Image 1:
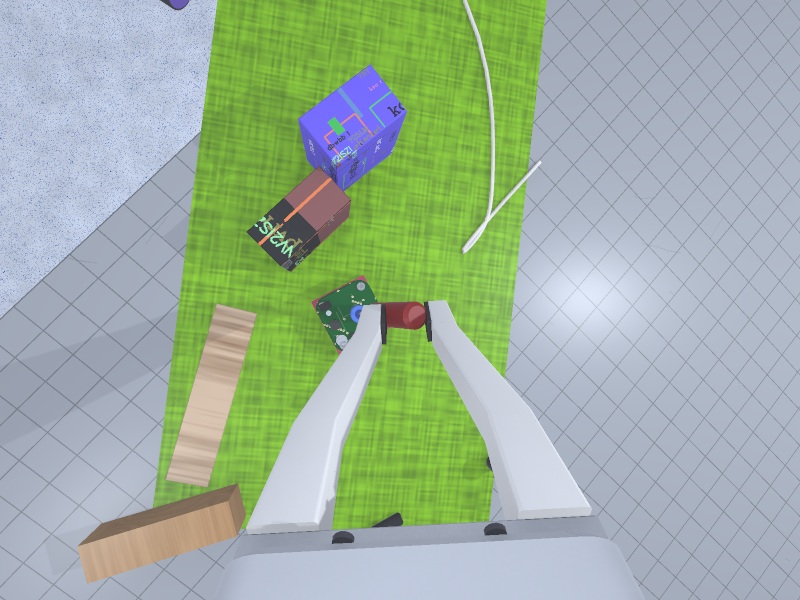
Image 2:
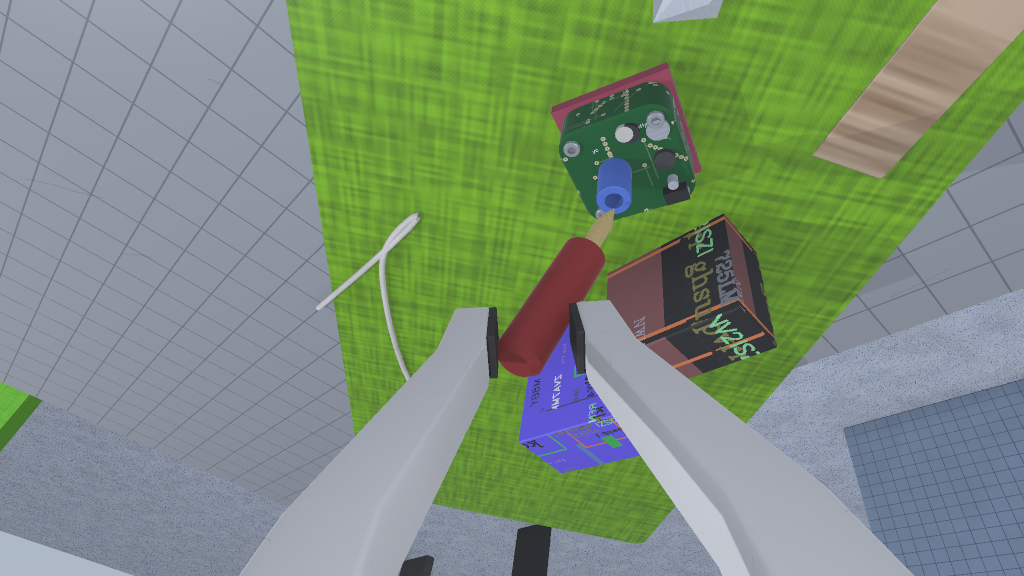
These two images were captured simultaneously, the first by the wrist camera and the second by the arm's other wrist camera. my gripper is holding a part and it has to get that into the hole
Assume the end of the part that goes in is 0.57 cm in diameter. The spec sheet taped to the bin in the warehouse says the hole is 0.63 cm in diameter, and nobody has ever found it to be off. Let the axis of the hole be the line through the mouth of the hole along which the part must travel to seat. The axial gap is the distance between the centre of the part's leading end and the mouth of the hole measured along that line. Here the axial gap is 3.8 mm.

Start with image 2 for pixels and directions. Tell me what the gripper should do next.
Swing the part's back end 20° right, pivoting on its tip. Shift the part 0.5 mm towards the camera. Then push it straight in.
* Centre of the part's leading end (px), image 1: (360, 313)
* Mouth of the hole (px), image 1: (359, 314)
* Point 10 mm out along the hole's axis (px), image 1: (360, 314)
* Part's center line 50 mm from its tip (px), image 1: (397, 315)
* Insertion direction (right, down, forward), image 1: [-0.16, 0.00, 0.99]
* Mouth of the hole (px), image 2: (613, 201)
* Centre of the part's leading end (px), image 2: (613, 209)
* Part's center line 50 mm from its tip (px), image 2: (547, 312)
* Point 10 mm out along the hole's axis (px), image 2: (613, 220)
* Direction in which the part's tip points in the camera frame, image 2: [0.47, -0.65, 0.60]
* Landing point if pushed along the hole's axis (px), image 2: (613, 202)
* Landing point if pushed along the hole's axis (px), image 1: (359, 313)
